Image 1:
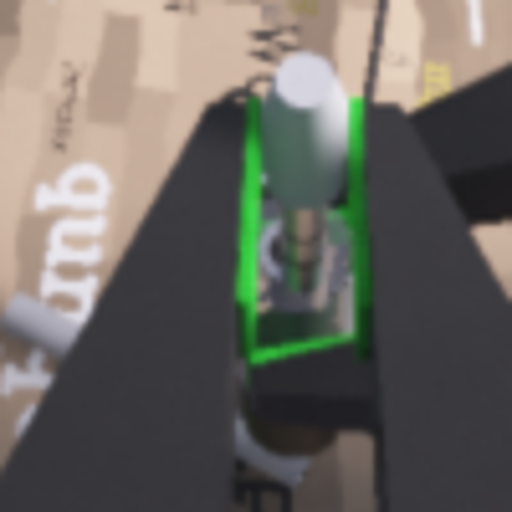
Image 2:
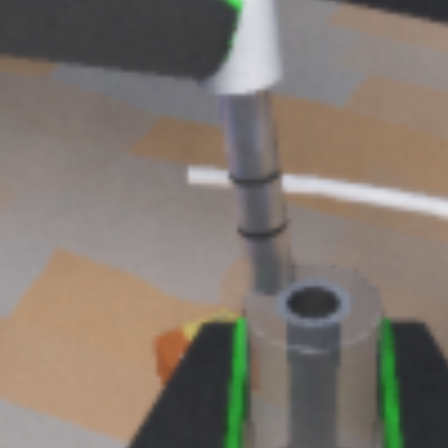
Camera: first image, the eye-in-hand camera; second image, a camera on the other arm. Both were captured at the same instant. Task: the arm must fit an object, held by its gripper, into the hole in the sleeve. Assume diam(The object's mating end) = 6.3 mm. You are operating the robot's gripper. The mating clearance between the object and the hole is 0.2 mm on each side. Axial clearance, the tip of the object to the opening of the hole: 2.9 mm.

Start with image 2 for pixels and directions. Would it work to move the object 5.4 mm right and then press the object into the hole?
Not yet. Tilt the object's back end 6 deg right, pivoting on its tip. Then make that move, and slide it straight in.
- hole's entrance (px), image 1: (292, 249)
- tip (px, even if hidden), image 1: (302, 273)
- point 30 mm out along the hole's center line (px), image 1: (291, 124)
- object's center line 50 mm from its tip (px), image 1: (305, 86)
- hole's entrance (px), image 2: (313, 302)
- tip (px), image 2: (271, 285)
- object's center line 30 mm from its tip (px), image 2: (240, 74)
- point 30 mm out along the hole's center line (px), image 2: (313, 95)
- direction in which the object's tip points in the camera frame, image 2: [0.11, 0.92, 0.38]
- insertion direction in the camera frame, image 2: [0.00, 0.92, 0.39]
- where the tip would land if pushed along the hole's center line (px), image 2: (271, 304)
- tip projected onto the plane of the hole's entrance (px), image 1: (302, 284)
